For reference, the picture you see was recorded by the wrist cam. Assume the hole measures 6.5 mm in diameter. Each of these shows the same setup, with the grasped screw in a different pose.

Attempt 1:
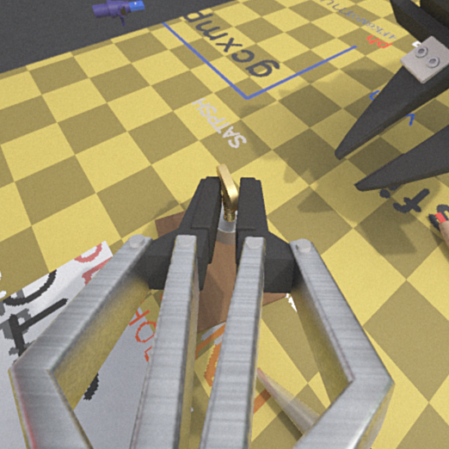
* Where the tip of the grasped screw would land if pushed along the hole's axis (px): [230, 219]
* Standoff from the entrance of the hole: 2 mm

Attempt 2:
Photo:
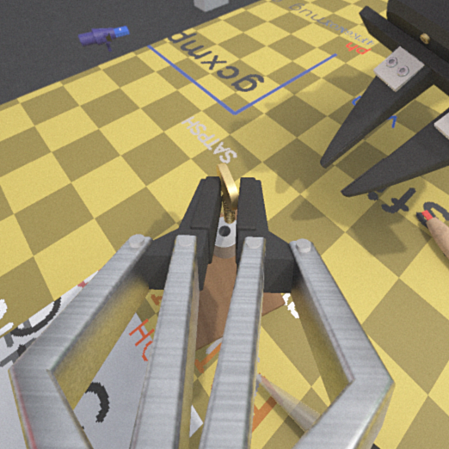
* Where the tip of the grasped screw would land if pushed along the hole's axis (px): [230, 231]
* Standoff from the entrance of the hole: 13 mm

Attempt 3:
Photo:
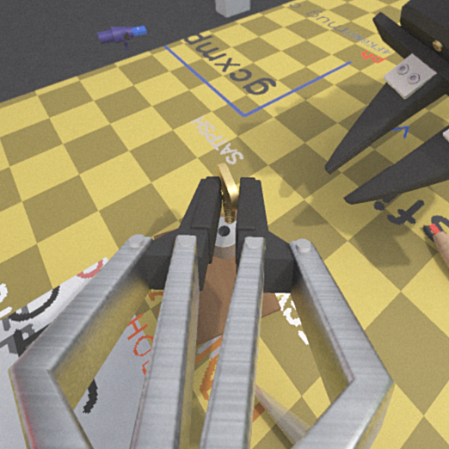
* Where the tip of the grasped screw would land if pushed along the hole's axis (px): [230, 231]
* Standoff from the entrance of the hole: 12 mm

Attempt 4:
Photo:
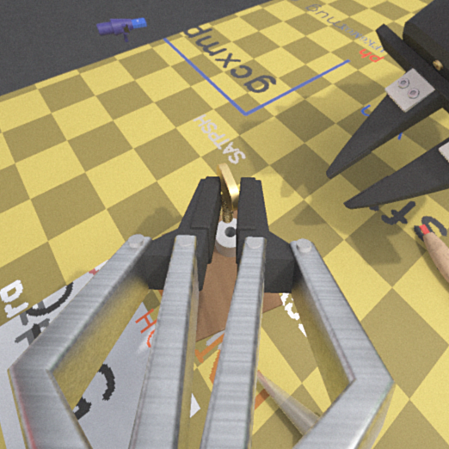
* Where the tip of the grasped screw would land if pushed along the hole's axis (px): [227, 236]
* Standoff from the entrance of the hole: 22 mm

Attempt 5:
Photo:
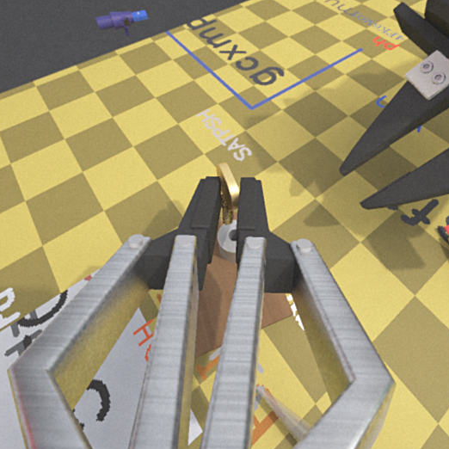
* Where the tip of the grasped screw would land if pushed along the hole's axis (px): [228, 228]
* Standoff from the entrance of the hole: 9 mm

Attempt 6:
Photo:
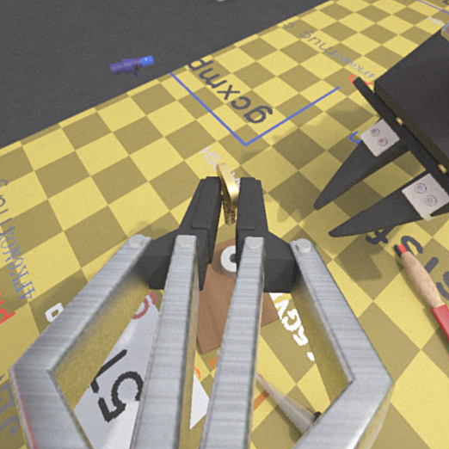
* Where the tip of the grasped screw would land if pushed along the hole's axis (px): [233, 264]
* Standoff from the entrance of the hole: 63 mm

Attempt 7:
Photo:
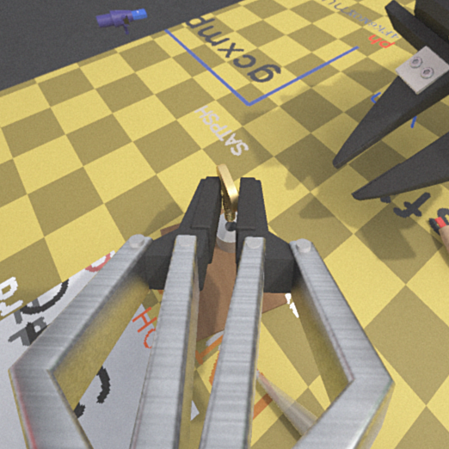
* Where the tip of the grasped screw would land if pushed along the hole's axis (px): [231, 226]
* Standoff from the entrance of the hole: 11 mm

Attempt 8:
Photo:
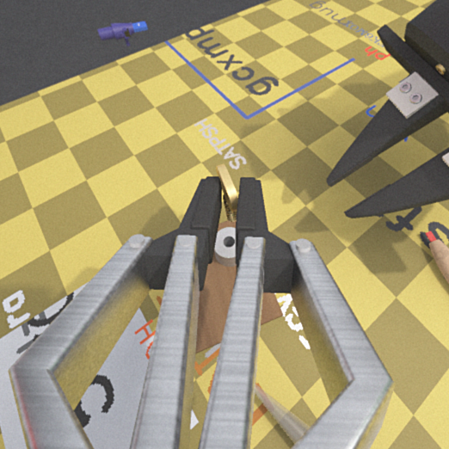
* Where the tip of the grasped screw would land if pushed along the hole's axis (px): [233, 234]
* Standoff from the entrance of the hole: 23 mm
